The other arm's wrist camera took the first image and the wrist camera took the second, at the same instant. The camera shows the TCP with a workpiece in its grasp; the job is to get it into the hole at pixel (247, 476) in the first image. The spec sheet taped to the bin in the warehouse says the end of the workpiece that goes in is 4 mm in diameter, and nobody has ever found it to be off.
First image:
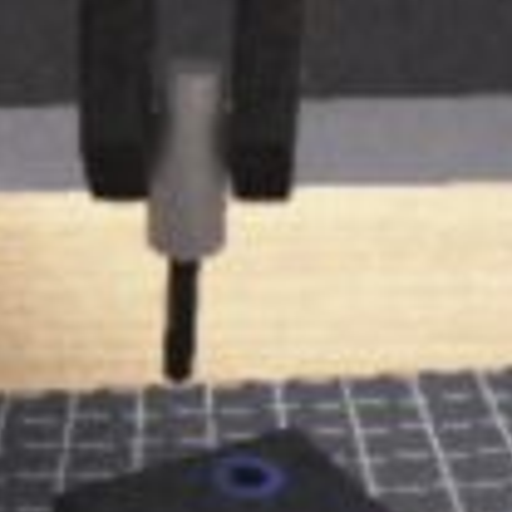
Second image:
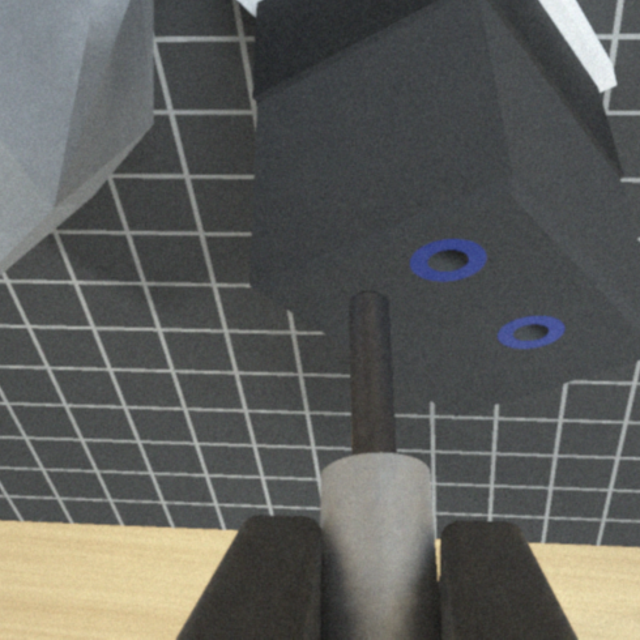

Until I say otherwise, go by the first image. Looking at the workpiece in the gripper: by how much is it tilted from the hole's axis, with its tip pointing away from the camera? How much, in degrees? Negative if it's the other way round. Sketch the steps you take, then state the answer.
If it were straight, the workpiece would be seen about 58° from end-on
It's seen about 61° from end-on
Its tail end leans 61 - 58 = 3° further from the camera, so its tip points nearer to the camera
Answer: -3
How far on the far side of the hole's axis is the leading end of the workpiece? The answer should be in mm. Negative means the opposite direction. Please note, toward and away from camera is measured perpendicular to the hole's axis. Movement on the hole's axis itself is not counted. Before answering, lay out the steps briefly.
The first image: tip at (177, 377), hole at (247, 476)
The second image: tip at (368, 298), hole at (448, 260)
Let g be the gap along the axis, d the offset away from the first image's camera, and s the offset to the right in the first image
s ≈ -9.4 mm
In the first image it looks 11.1 mm out along the axis: 0.82 g + 0.57 d + 0.02 s = 11.1
In the second image it looks 2.8 mm out along the axis: 0.85 g - 0.53 d + 0.07 s = 2.8
Solving: g = 8.7 mm, d = 7.4 mm
Answer: +7.4
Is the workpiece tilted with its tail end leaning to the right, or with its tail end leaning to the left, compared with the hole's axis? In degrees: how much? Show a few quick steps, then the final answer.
Tip at (177, 377)
30 mm back along its center line: (190, 146)
If it were straight, that would be at (193, 151)
The difference has a component of 4.0 px to the left
At about 8.86 px/mm, that's 4.0 / 8.86 = 0.5 mm
Its tail end leans asin(0.5 / 30) = 1° that way, so its tip points to the right
Answer: 1° left
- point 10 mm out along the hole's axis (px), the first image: (254, 407)
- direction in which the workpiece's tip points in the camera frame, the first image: [-0.07, 0.90, 0.43]
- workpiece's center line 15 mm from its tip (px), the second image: (374, 442)
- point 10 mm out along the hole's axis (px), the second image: (457, 340)
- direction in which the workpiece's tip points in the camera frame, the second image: [-0.04, -0.75, 0.65]
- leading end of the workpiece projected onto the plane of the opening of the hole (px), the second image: (364, 226)
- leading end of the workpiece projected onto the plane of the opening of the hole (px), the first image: (173, 437)
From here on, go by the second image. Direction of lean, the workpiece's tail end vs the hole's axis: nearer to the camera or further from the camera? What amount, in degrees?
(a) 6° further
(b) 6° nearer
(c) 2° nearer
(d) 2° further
c
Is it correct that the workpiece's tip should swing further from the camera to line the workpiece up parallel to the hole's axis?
no
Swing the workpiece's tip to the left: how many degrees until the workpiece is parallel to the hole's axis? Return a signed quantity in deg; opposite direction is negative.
+1
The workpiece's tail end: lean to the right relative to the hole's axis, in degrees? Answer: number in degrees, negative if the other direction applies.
-1
